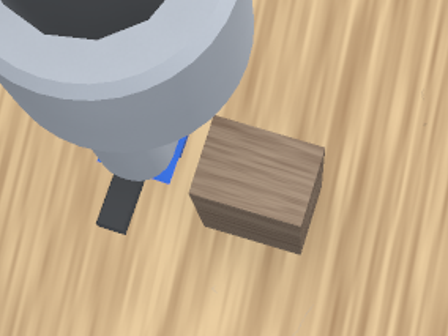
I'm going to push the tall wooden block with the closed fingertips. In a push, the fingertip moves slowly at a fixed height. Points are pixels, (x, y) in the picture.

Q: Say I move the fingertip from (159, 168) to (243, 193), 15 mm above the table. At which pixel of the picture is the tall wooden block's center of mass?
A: (260, 189)

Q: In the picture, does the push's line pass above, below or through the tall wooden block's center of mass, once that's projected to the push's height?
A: Through it

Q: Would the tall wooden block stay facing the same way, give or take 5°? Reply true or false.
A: true
